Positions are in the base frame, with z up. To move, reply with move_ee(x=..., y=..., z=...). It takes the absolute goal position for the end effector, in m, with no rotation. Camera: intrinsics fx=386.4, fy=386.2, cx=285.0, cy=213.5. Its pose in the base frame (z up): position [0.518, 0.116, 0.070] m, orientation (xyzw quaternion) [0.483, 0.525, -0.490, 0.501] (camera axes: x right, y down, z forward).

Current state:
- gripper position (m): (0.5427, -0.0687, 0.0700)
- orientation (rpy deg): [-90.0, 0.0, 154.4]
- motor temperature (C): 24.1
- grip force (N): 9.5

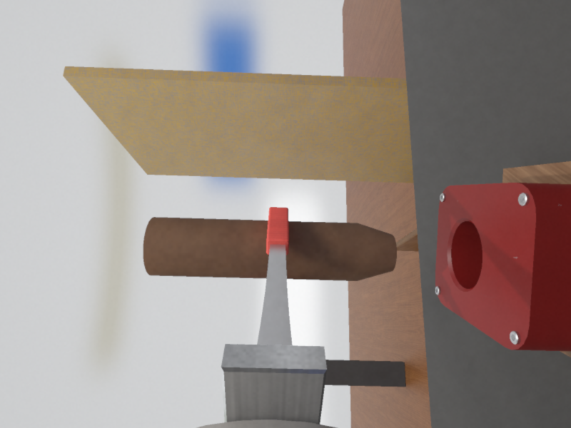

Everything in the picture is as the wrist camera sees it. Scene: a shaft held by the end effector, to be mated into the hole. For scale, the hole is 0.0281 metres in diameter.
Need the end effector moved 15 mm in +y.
move_ee(x=0.5427, y=-0.0537, z=0.0700)
